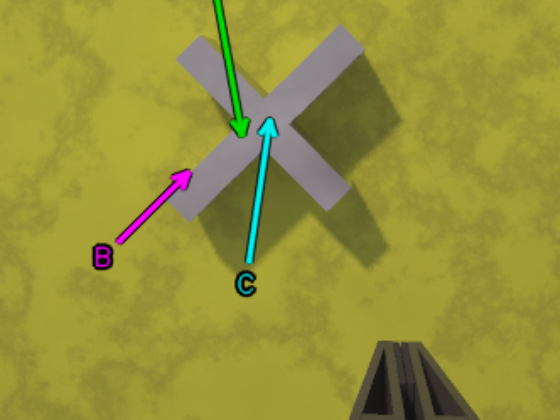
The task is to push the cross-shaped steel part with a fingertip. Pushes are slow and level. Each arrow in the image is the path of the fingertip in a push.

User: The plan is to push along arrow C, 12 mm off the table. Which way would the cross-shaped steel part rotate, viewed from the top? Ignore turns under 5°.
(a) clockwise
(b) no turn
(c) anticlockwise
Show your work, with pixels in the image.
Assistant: The push goes from [249, 261] to [269, 120].
In the image, it goes mostly up.
The center of mass is at [268, 122].
The push's line passes through the center of mass.
Pushing up, through the center of mass, slides it with almost no turn.
Answer: b
